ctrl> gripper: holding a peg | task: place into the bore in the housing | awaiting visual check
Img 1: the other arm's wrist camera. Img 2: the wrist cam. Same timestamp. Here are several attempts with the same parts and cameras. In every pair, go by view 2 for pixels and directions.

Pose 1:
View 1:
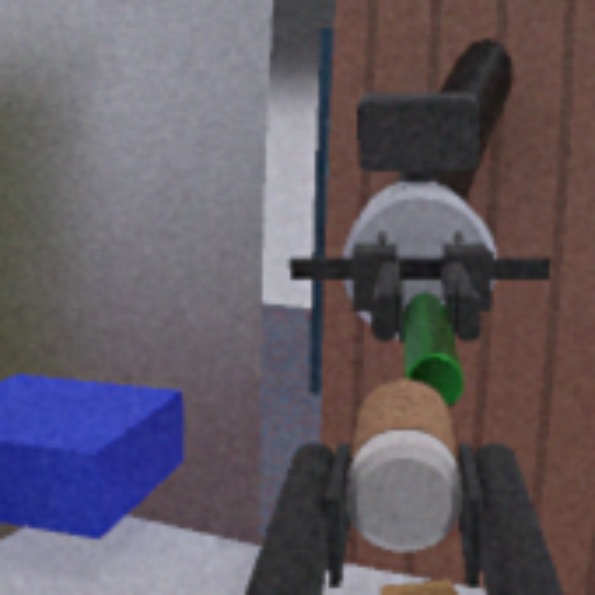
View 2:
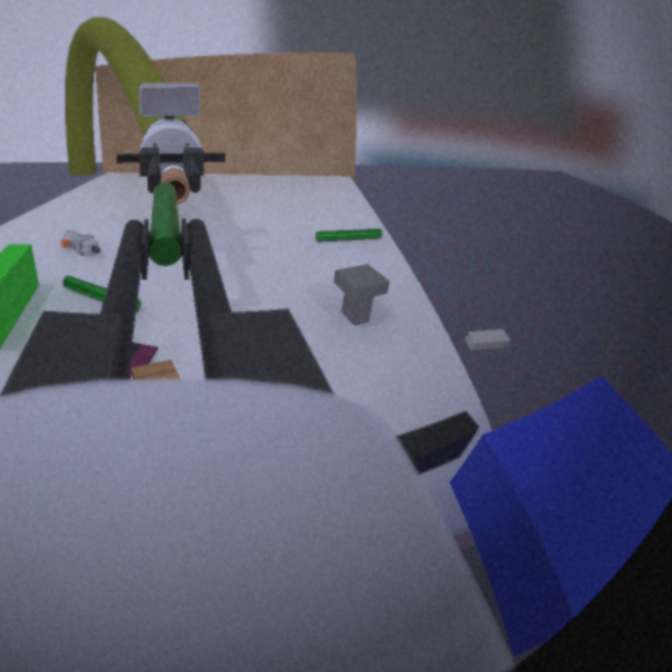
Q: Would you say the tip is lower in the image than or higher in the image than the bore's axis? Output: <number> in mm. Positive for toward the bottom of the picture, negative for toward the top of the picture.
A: -3.7
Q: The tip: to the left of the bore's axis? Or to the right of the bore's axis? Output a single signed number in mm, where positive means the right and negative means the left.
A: -7.1
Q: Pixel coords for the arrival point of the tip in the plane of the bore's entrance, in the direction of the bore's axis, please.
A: (164, 185)
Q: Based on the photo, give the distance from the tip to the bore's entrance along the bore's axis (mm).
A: 19.8 mm

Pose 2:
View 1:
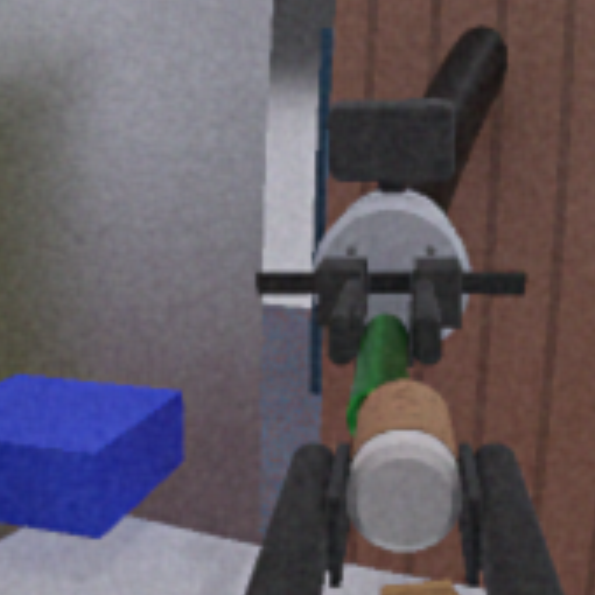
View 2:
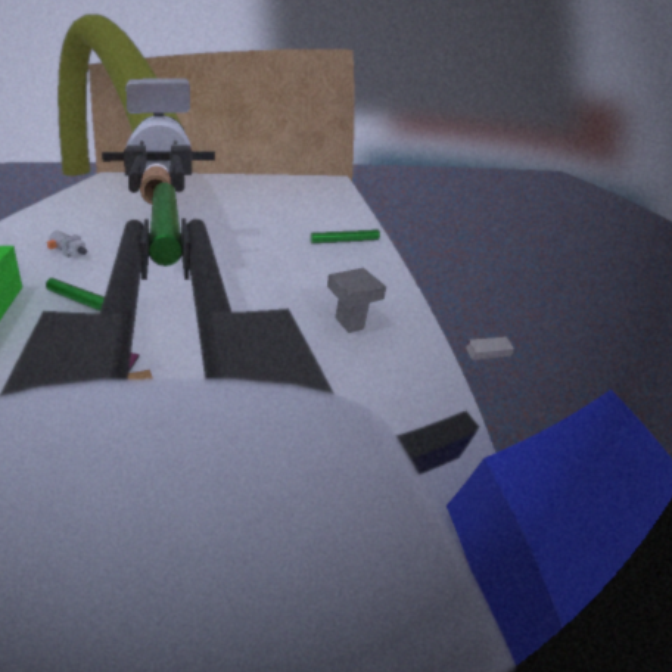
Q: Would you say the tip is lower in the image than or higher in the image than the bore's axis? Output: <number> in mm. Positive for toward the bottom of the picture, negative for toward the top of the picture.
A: 0.4
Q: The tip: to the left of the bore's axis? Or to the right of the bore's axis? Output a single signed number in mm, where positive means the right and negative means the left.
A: 5.7
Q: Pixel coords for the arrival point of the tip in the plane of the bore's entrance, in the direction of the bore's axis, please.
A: (164, 190)
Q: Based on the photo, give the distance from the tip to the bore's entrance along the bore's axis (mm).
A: 5.6 mm
